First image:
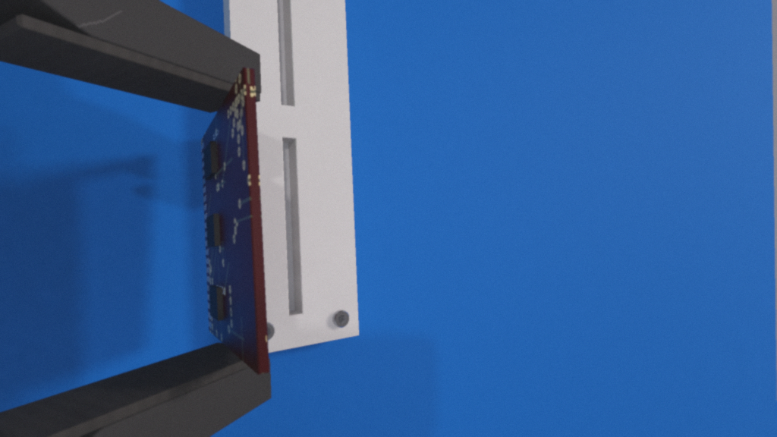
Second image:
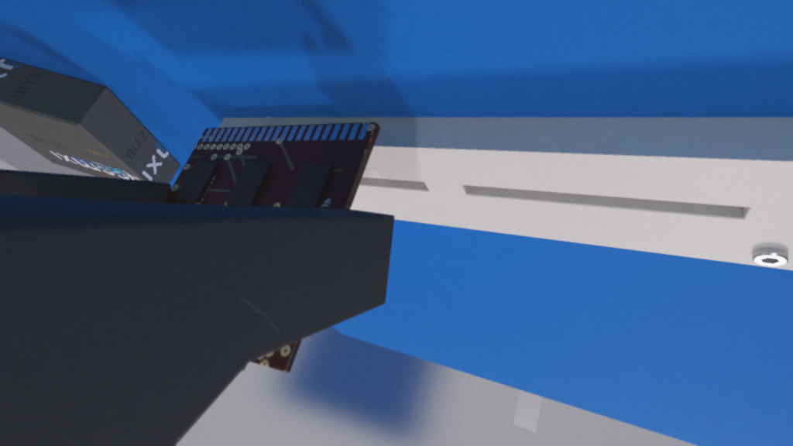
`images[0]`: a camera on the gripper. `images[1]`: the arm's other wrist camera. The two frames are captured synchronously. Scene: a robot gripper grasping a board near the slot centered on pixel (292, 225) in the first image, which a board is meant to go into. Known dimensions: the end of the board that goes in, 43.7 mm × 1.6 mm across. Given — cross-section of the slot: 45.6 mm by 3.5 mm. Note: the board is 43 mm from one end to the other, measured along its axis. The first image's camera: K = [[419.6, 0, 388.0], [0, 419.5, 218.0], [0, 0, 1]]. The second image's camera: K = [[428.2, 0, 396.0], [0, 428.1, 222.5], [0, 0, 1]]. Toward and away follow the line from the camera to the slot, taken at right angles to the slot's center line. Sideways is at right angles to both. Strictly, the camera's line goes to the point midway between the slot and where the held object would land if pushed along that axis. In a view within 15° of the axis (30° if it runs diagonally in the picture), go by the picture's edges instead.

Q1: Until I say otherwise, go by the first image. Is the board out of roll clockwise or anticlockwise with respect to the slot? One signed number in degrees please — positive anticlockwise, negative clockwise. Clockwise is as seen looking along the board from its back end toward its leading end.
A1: 0
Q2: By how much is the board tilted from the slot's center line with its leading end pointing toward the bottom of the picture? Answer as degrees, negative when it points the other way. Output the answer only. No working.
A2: 3
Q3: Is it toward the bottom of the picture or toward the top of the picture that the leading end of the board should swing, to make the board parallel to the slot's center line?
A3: Up
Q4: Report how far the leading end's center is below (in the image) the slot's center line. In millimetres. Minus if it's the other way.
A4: 2.2
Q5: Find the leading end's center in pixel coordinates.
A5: [208, 234]
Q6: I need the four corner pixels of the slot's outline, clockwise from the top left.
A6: [282, 137], [295, 138], [302, 313], [289, 315]
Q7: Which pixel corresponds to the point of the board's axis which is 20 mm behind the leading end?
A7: [225, 228]
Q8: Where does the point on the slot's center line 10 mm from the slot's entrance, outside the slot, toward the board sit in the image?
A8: [306, 224]
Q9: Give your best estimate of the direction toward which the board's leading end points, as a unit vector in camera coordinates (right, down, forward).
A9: [-0.52, 0.09, 0.85]
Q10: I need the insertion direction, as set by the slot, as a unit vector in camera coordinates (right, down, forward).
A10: [-0.53, 0.04, 0.85]
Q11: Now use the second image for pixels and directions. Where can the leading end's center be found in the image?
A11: [284, 127]
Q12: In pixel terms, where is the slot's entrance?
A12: [339, 179]
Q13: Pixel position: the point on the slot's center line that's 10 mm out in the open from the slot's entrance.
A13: [323, 216]
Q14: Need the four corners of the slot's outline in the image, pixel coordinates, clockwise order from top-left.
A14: [264, 169], [423, 182], [428, 191], [273, 177]
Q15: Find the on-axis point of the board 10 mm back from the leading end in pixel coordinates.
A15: [264, 168]
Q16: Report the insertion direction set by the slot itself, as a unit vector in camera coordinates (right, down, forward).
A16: [0.32, -0.87, 0.37]
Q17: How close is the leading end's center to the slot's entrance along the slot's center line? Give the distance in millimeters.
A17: 1.1 mm
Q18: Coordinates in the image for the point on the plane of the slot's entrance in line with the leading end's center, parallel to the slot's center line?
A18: [286, 122]
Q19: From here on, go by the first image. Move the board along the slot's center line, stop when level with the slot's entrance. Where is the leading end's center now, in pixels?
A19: [207, 234]
